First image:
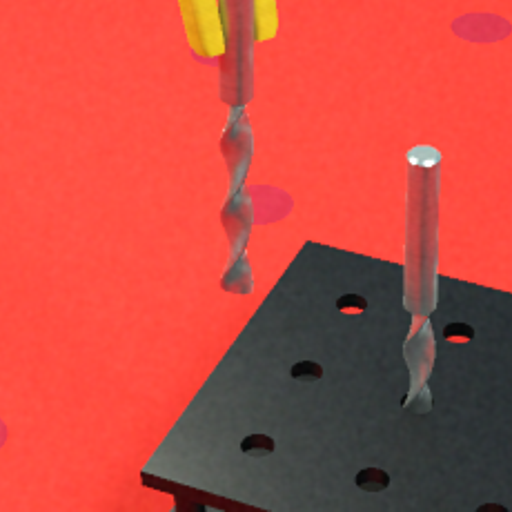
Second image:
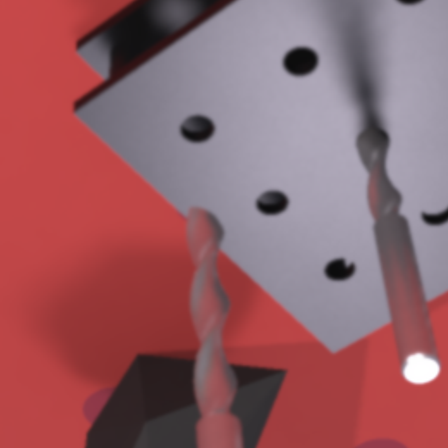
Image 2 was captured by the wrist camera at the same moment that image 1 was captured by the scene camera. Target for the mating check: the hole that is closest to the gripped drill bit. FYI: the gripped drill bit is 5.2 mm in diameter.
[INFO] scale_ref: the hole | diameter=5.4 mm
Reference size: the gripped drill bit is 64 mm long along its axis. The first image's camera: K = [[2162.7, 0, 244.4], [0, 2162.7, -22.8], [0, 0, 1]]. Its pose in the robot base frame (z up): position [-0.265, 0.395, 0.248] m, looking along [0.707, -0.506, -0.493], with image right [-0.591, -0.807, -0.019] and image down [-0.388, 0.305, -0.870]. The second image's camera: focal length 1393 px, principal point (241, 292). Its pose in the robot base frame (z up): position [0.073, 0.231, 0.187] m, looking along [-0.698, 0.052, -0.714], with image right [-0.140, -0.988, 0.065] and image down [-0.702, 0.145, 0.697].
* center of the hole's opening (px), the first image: (257, 445)
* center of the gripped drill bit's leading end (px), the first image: (236, 288)
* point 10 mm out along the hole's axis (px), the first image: (256, 395)
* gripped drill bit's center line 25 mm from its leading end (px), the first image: (236, 155)
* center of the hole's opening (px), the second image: (197, 129)
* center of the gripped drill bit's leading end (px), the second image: (204, 216)
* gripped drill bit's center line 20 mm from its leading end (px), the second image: (211, 327)
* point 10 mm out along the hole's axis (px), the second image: (200, 171)
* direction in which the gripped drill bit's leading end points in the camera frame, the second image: [-0.07, -0.73, 0.68]
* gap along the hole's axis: 27 mm
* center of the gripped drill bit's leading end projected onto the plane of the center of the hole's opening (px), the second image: (196, 98)
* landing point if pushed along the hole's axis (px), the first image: (239, 424)
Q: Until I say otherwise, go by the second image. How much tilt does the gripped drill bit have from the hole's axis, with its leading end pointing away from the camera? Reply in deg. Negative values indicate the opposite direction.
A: -2
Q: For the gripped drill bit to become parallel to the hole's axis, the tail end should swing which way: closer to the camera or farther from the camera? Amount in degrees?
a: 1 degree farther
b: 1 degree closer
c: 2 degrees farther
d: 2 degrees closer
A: d
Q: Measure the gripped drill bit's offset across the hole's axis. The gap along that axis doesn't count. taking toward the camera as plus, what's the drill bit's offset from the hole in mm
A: +6 mm
